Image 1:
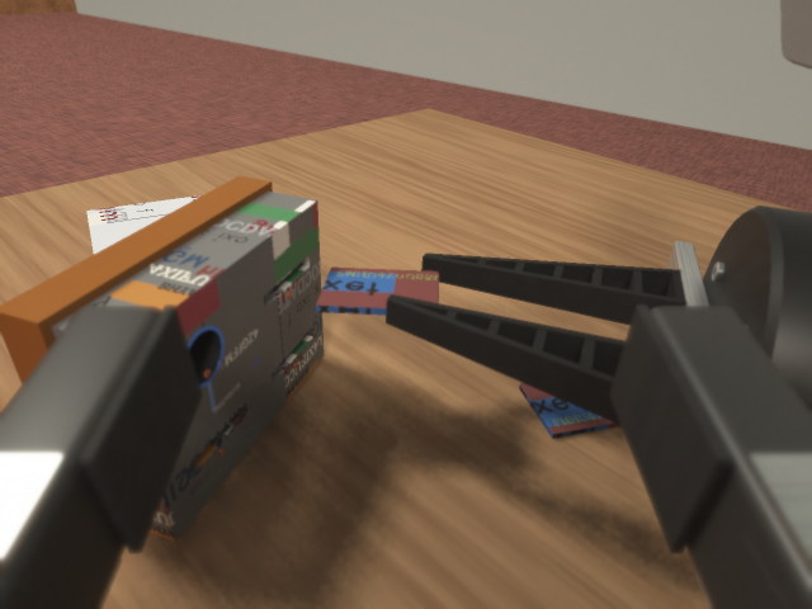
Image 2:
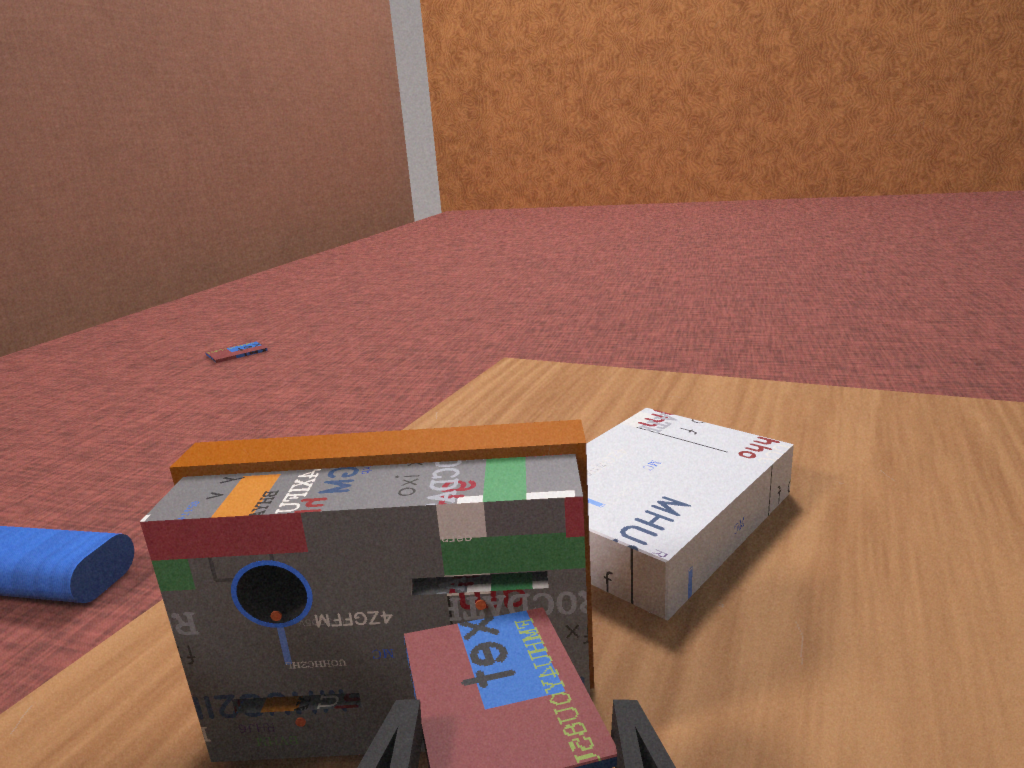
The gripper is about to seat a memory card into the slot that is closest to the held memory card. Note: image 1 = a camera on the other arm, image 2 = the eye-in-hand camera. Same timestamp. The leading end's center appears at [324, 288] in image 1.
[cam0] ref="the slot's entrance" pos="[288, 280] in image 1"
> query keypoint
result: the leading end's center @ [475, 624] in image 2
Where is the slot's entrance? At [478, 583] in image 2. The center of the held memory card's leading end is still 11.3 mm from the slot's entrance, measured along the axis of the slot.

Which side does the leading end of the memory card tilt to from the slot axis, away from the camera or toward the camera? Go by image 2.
Away
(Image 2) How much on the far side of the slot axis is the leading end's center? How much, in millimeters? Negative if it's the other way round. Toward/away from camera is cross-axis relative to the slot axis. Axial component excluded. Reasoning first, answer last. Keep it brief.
Image 2: leading end at [475, 624], slot at [478, 583]
Image 1: leading end at [324, 288], slot at [288, 280]
Let g be the gap along the axis, d the offset away from image 2's camera, and s the offset to the right in image 2
s ≈ 0.0 mm
In image 2 it looks 6.7 mm out along the axis: 0.6 g + 0.8 d = 6.7
In image 1 it looks 10.0 mm out along the axis: 0.89 g + 0.19 d + 0.41 s = 10.0
Solving: g = 11.2 mm, d = -0.1 mm
Answer: -0.1
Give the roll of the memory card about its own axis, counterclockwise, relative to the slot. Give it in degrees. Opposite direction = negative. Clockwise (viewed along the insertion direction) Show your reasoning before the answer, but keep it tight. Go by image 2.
Across its leading end, its midline runs from [404, 638] to [542, 611]
Matched to the slot, that would run from [404, 642] to [542, 607]
So it's rolled about 4° clockwise
Answer: -4
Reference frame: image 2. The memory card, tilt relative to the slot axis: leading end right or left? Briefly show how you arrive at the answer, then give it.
Leading end at [475, 624]
20 mm back along its center line: [506, 712]
If it were straight, that would be at [467, 722]
The difference has a component of 38.8 px right
At about 7.06 px/mm, that's 38.8 / 7.06 = 5.5 mm
Its back end leans asin(5.5 / 20) = 16° that way, so its leading end points left
Answer: Left
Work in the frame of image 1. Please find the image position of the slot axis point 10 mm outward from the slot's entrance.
[319, 287]
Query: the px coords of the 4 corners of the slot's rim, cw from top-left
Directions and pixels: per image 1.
[263, 296], [308, 255], [309, 266], [264, 308]
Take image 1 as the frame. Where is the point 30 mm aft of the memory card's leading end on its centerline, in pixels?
[431, 292]
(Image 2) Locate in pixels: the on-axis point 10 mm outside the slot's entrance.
[475, 620]
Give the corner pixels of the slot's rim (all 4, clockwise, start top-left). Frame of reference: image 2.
[408, 578], [547, 571], [548, 587], [411, 595]
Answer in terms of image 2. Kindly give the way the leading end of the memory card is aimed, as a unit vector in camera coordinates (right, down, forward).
[-0.28, -0.28, 0.92]
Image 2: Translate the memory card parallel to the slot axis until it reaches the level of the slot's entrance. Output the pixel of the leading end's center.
[478, 582]
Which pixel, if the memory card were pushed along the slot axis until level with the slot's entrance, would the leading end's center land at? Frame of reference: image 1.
[288, 280]
